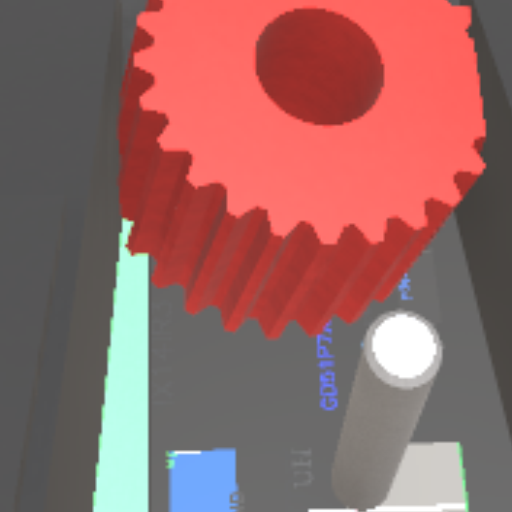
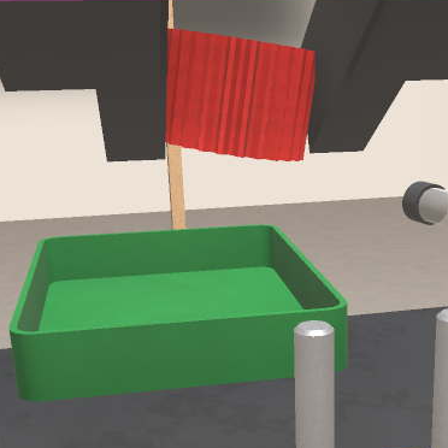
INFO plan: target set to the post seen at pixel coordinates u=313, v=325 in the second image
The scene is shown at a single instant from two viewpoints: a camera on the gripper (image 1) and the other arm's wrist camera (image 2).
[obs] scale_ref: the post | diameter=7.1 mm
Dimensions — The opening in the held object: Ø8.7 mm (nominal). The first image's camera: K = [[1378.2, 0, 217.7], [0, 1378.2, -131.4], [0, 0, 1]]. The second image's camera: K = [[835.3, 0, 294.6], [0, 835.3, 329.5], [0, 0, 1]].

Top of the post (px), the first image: [404, 345]
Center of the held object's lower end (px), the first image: [268, 175]
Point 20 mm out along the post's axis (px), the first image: [431, 262]
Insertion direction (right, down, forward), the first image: [0.00, 0.61, 0.80]
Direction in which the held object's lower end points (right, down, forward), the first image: [-0.17, 0.60, 0.78]
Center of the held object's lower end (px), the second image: [230, 148]
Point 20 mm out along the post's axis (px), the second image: [312, 212]
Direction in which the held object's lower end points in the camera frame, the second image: [-0.15, 0.95, 0.29]
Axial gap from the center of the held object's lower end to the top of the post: 31 mm
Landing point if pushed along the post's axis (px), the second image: [237, 327]
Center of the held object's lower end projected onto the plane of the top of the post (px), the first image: [258, 319]

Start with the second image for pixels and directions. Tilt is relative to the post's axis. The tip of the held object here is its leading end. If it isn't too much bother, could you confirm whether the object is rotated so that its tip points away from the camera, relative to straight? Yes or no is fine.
No

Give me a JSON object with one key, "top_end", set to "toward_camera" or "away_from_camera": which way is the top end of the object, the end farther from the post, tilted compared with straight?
{"top_end": "away_from_camera"}

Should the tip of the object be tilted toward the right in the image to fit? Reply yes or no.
yes

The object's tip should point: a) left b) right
b

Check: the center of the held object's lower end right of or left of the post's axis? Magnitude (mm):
13 mm left

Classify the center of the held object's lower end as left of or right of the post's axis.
Left
